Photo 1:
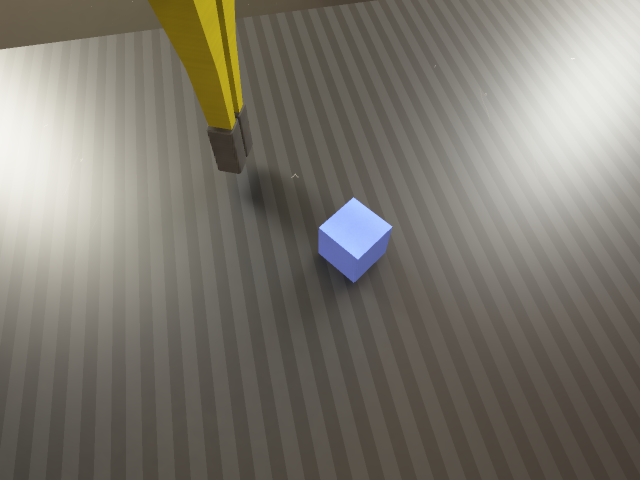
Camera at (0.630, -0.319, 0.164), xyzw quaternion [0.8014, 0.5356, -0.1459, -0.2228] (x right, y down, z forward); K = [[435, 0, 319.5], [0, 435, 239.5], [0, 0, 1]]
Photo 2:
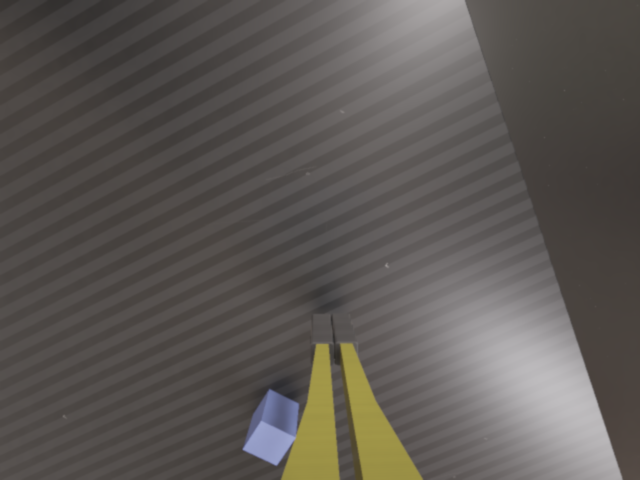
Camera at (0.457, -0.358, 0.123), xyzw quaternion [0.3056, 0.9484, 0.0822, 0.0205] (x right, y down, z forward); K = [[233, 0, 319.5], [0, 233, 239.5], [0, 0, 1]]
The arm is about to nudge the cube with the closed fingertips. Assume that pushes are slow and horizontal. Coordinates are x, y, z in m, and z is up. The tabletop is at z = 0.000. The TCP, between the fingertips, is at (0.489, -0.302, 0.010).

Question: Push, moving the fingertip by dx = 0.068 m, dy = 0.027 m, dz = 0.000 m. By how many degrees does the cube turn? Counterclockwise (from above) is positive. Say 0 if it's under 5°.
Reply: 32

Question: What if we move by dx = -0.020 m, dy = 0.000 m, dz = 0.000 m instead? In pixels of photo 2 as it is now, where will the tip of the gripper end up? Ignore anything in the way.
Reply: (361, 302)
